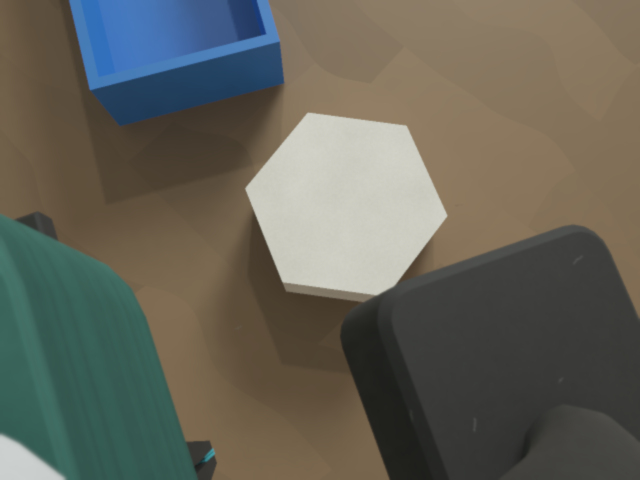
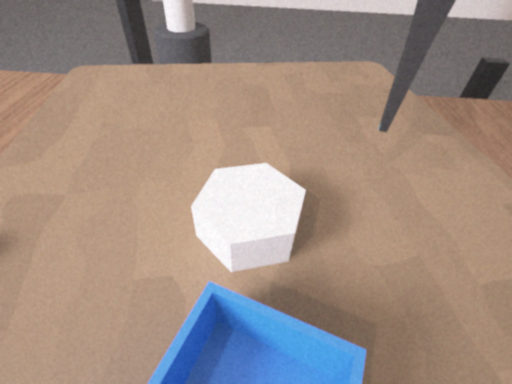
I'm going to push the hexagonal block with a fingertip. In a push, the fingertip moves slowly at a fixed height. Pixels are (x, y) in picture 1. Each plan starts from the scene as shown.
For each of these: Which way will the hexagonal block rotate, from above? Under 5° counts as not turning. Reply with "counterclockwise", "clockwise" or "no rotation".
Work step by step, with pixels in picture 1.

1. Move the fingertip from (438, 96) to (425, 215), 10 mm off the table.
Center of mass: (344, 211)
Looking along the push, its line passes 32 mm left of the center of mass.
Pushing on the left turns it clockwise.
Answer: clockwise

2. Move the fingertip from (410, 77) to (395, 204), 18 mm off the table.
Center of mass: (344, 211)
Looking along the push, its line passes 19 mm left of the center of mass.
Pushing on the left turns it clockwise.
Answer: clockwise

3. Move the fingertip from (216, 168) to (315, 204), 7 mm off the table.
Center of mass: (344, 211)
The line of the push goes through the center of mass.
That leaves almost no lever to turn it.
Answer: no rotation
